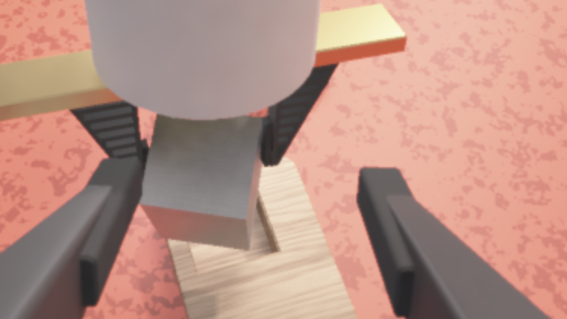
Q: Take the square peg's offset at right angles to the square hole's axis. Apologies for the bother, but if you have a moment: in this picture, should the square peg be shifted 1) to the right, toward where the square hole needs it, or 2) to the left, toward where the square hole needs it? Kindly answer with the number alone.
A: 1
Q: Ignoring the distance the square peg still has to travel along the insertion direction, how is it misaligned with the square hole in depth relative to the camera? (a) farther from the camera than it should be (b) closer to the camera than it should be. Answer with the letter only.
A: b
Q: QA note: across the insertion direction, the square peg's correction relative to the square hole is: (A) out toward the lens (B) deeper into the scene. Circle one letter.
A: B
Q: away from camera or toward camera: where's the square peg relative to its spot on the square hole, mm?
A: toward camera, 3.6 mm
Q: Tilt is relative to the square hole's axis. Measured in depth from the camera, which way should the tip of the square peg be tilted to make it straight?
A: Toward the camera
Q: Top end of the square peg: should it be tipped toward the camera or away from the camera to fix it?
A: away
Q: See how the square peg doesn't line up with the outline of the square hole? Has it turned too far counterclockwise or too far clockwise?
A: clockwise
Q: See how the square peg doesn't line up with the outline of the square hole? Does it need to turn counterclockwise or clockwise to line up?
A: counterclockwise
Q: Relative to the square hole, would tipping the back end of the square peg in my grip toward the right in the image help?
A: Yes
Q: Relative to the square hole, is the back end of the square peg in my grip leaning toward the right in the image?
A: No
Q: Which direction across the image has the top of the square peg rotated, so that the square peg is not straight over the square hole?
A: Left
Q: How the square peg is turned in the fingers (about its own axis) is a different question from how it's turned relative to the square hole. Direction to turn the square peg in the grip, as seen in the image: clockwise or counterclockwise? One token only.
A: counterclockwise
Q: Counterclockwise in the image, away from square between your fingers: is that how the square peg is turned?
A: No
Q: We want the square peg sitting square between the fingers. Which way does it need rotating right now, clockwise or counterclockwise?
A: It needs rotating counterclockwise, by 23°.
